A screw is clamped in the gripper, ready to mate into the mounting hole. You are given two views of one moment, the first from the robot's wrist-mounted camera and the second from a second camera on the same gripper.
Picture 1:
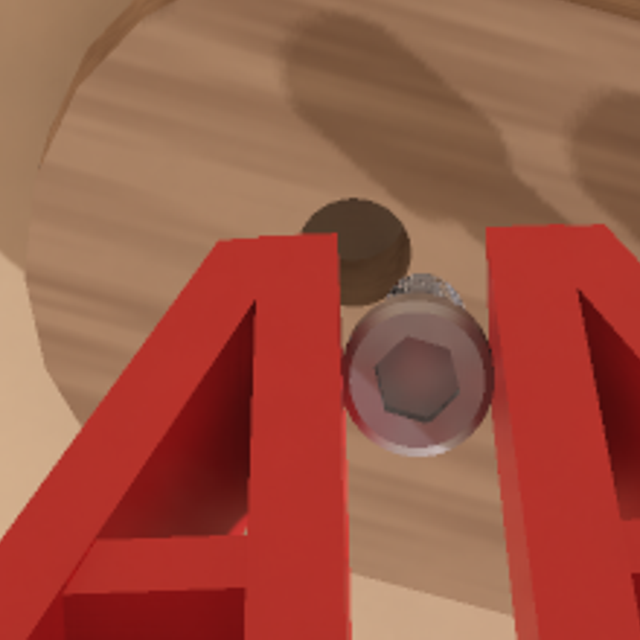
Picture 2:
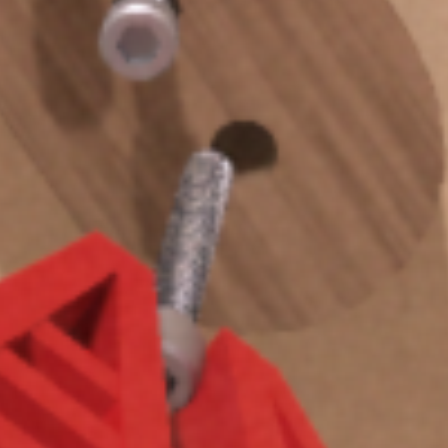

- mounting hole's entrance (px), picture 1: [353, 252]
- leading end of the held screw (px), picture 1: [423, 314]
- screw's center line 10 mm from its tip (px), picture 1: [420, 347]
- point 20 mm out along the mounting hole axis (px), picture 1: [360, 474]
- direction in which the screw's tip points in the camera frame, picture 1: [0.06, 0.05, 1.00]
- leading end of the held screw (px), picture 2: [210, 170]
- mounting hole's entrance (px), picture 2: [243, 153]
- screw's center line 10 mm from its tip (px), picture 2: [180, 276]
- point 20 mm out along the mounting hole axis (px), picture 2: [242, 290]
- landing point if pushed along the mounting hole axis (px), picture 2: [212, 130]
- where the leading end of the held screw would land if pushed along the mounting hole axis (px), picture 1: [417, 247]

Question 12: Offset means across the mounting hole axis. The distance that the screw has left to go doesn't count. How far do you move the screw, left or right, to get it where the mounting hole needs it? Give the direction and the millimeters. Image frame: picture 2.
2 mm right

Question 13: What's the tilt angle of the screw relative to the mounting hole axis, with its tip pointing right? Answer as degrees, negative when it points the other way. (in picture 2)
7

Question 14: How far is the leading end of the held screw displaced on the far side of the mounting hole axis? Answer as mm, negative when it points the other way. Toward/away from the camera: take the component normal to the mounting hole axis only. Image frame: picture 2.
-1

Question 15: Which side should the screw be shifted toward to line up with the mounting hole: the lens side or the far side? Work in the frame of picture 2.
the far side

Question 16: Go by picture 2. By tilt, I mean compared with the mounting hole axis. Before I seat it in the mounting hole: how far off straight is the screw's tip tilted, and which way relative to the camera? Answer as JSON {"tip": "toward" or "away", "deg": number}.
{"tip": "toward", "deg": 14}

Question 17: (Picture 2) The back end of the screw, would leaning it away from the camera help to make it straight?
No

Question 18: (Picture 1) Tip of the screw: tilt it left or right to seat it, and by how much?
Left by 2°

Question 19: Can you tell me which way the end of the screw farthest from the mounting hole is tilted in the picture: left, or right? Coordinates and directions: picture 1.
Left
